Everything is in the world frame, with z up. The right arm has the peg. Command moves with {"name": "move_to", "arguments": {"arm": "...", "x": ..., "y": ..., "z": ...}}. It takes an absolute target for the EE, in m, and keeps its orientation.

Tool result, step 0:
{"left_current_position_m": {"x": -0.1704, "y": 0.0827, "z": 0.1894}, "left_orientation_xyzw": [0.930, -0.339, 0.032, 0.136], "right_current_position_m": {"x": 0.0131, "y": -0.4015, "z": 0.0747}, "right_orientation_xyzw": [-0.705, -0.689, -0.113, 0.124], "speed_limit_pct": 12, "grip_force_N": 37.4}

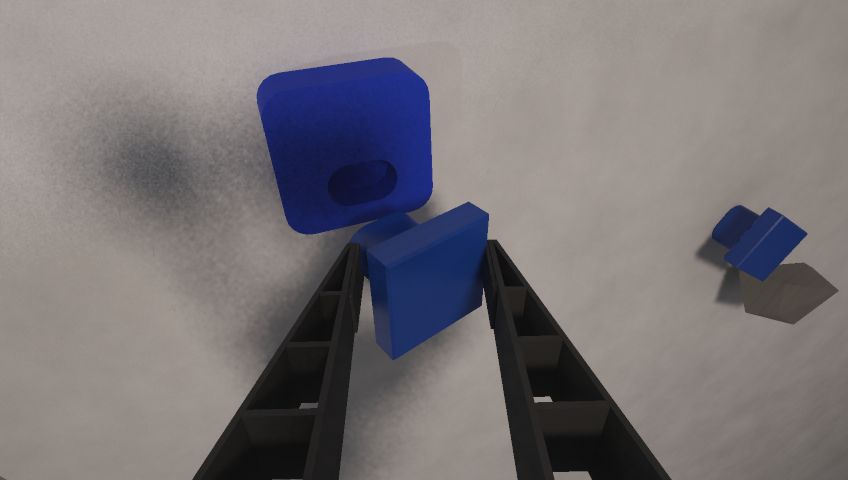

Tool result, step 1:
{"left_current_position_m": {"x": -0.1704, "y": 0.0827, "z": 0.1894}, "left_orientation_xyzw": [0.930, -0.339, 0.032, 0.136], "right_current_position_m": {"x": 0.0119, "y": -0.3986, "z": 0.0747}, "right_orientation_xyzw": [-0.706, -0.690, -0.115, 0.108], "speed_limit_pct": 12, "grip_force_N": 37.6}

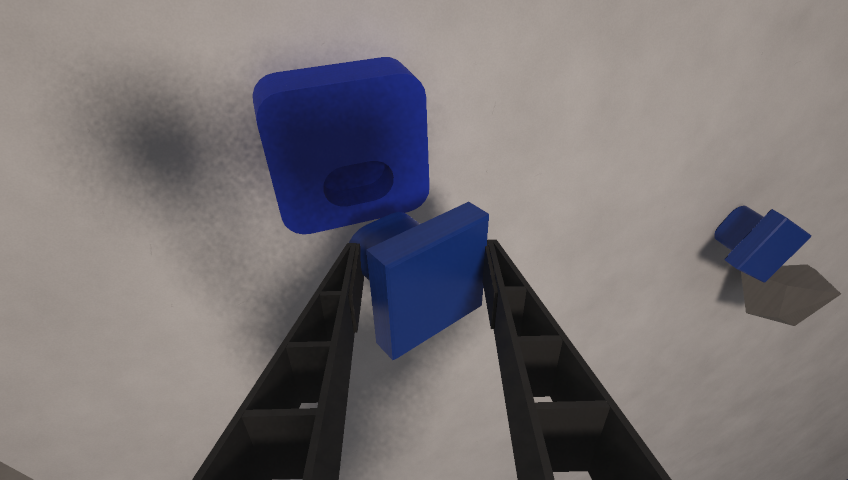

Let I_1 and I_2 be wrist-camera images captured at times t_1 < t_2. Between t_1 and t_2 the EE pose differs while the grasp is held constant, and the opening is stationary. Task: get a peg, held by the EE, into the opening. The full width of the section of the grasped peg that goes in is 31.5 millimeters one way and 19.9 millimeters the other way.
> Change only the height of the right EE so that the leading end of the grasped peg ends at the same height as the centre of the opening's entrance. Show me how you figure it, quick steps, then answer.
Now at {"x": 0.0119, "y": -0.3986, "z": 0.0747}
Move by {"x": 0.0000, "y": 0.0000, "z": -0.0313}
x: 0.0119 + 0.0000 = 0.0119
y: -0.3986 + 0.0000 = -0.3986
z: 0.0747 - 0.0313 = 0.0434
=> {"name": "move_to", "arguments": {"arm": "right", "x": 0.0119, "y": -0.3986, "z": 0.0434}}
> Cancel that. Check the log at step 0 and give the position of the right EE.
{"x": 0.0131, "y": -0.4015, "z": 0.0747}
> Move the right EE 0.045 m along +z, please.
{"name": "move_to", "arguments": {"arm": "right", "x": 0.0119, "y": -0.3986, "z": 0.1197}}
